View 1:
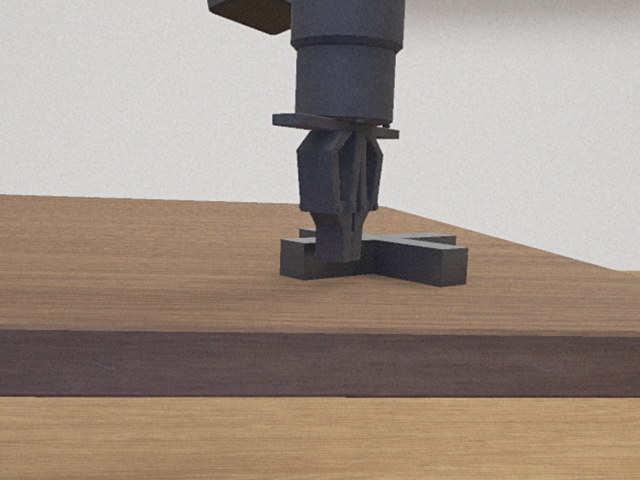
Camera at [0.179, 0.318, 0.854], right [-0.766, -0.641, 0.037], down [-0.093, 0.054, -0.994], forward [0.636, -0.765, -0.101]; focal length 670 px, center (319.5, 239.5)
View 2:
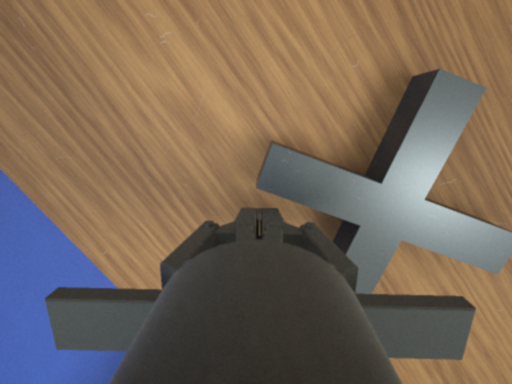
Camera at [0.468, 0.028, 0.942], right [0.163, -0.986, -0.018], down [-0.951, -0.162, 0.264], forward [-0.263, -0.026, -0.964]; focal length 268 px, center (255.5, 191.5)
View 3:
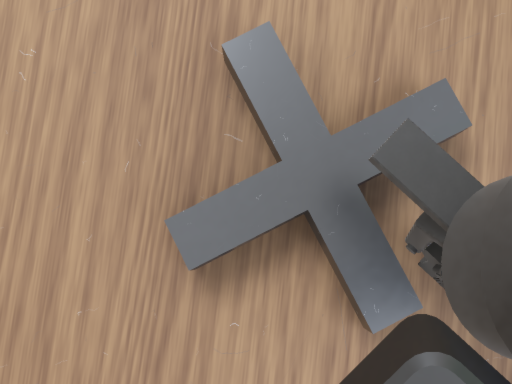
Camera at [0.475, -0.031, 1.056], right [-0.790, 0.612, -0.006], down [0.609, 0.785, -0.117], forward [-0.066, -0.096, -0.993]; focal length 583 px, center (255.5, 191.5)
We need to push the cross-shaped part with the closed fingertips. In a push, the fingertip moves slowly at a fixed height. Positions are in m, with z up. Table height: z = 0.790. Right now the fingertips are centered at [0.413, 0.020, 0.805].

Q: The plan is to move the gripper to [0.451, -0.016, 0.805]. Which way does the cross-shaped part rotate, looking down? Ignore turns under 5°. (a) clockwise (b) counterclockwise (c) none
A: a

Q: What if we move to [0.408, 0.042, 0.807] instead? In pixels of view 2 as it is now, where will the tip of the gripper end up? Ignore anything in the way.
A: [217, 226]
